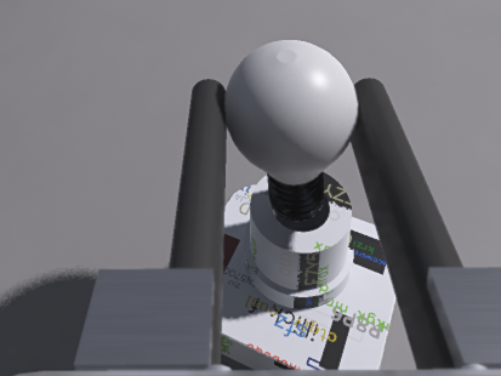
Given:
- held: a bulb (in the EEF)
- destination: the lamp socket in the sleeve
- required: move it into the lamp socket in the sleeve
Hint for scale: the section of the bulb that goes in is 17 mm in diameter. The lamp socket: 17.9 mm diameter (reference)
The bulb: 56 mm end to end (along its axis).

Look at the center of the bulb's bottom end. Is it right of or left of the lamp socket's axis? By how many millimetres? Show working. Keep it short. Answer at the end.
Bottom at (296, 198), lamp socket at (300, 206)
Gap along the axis ≈ 4.3 mm
Pushed straight in, it lands at (296, 207)
Its miss has a component of 4.6 px left
Scale that way ≈ 3.27 px/mm
Offset = 4.6 / 3.27 = 1.4 mm
Answer: Left, 1.4 mm
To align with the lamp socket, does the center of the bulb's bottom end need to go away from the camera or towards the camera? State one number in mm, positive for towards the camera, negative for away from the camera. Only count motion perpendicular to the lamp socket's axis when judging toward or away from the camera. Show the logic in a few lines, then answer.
Bottom at (296, 198), lamp socket at (300, 206)
Gap along the axis ≈ 4.3 mm
Pushed straight in, it lands at (296, 207)
Its miss has a component of 2.0 px towards the camera
Scale that way ≈ 2.76 px/mm
Offset = 2.0 / 2.76 = 0.7 mm
Answer: -0.7
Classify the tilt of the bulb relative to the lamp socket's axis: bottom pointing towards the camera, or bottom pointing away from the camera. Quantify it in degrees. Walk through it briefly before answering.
Bottom at (296, 198)
50 mm back along its center line: (288, 74)
If it were straight, that would be at (303, 71)
The difference has a component of 4.0 px towards the camera
At about 2.5 px/mm, that's 4.0 / 2.5 = 1.6 mm
Its back end leans asin(1.6 / 50) = 2° that way, so its bottom points away from the camera
Answer: Away, 2°
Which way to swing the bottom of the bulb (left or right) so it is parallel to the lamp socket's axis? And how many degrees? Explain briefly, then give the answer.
Bottom at (296, 198)
50 mm back along its center line: (288, 74)
If it were straight, that would be at (303, 71)
The difference has a component of 15.4 px left
At about 3.82 px/mm, that's 15.4 / 3.82 = 4.0 mm
Its back end leans asin(4.0 / 50) = 5° that way, so its bottom points right
Answer: Left, 5°
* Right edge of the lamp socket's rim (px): (329, 209)
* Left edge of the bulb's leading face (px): (271, 196)
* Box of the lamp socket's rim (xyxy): [271, 182, 329, 232]
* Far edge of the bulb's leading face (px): (297, 177)
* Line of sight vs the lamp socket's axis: 38°
